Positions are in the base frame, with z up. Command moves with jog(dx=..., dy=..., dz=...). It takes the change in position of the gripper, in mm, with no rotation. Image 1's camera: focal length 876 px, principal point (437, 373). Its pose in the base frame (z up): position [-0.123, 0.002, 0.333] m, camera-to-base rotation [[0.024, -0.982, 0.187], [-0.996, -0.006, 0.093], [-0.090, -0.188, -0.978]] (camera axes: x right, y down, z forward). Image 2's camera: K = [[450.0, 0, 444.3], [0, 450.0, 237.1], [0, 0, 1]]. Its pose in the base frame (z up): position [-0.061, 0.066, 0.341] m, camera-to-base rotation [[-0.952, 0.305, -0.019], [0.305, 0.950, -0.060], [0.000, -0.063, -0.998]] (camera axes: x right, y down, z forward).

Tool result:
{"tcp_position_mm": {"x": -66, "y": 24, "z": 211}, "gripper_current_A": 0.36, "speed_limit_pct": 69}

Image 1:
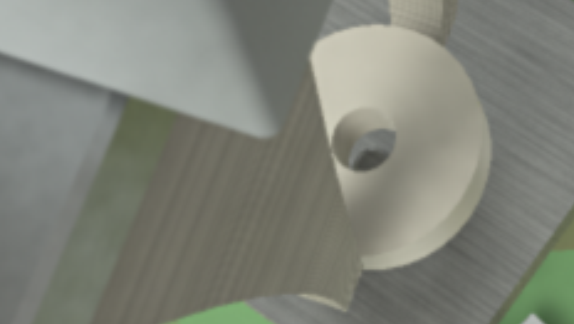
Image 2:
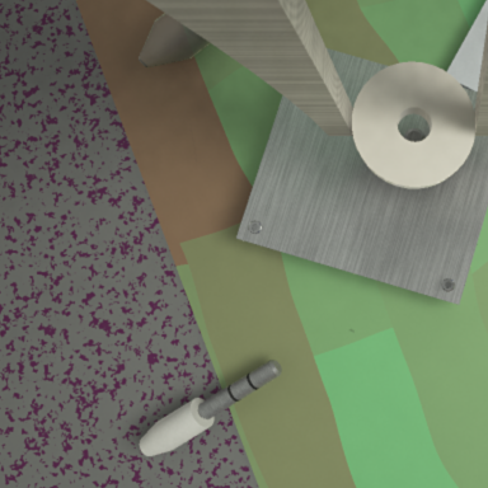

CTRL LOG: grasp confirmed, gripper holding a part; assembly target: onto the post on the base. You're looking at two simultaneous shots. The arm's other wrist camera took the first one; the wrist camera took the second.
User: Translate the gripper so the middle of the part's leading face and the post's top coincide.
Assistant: jog(dx=0, dy=2, dz=-3)
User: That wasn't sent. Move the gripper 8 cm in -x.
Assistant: jog(dx=-80, dy=0, dz=0)
